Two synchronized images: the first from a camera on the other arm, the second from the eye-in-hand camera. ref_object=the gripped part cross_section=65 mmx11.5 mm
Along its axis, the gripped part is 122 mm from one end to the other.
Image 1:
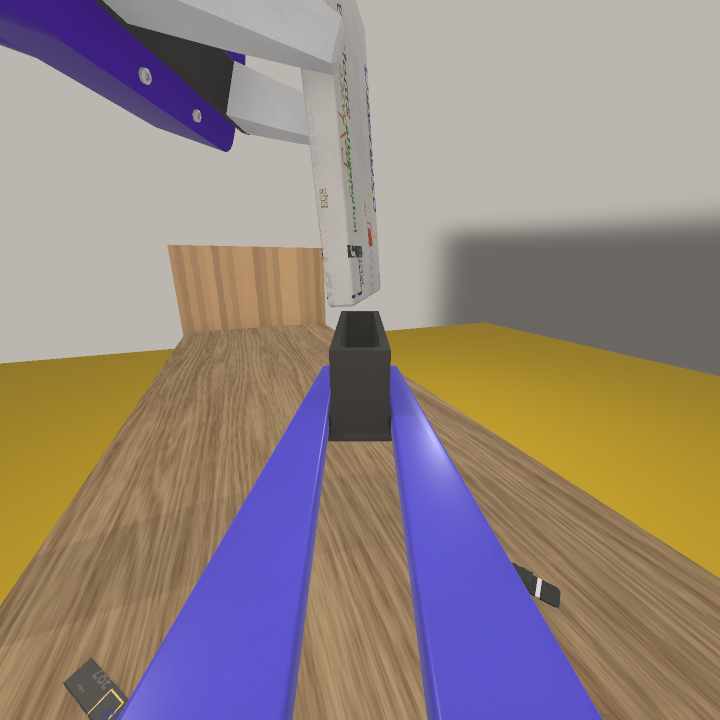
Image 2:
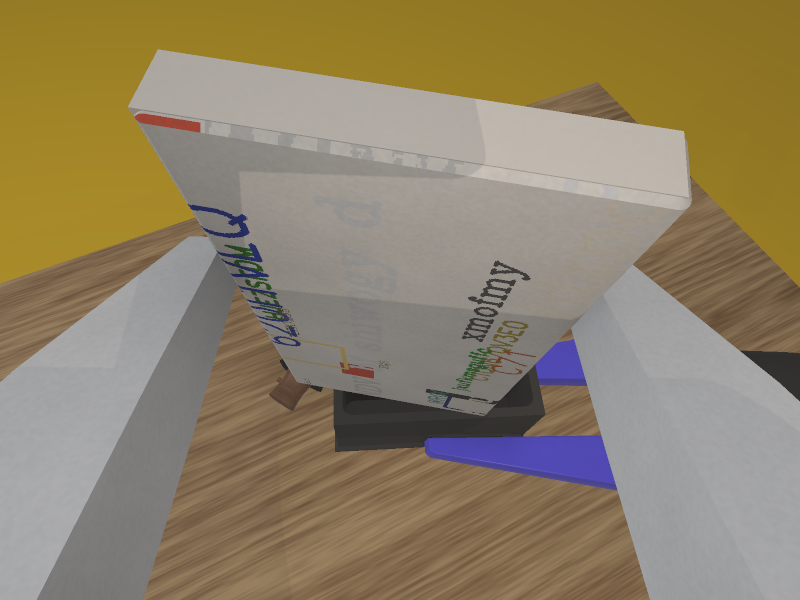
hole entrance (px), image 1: [359, 325]
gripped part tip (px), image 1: [359, 297]
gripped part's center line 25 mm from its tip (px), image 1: [354, 244]
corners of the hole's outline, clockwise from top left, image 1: [346, 312], [373, 312], [381, 347], [338, 347]
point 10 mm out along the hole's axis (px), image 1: [359, 304]
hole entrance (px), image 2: [438, 390]
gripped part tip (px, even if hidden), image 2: [392, 383]
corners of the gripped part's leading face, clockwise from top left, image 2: [304, 353], [487, 386], [485, 414], [297, 380]
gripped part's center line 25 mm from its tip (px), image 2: [394, 361]
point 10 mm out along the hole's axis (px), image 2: [441, 380]
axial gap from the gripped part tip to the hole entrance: 10.7 mm
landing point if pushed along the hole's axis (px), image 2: [391, 393]
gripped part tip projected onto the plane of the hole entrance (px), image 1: [359, 318]

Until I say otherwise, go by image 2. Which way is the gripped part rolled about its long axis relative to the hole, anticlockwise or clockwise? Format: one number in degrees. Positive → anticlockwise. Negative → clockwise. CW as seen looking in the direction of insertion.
-13

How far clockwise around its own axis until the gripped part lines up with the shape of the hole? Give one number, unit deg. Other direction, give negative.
-13

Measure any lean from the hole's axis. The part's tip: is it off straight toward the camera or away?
Away, by 5°.

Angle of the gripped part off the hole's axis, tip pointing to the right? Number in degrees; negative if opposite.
0

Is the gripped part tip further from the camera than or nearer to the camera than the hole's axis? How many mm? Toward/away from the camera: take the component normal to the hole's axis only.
5.6 mm nearer

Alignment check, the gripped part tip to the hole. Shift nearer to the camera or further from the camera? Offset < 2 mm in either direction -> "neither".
further

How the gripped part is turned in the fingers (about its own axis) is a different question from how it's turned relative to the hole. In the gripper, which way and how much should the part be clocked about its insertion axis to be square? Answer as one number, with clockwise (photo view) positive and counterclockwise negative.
-9°

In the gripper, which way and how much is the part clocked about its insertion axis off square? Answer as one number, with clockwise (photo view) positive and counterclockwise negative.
9°
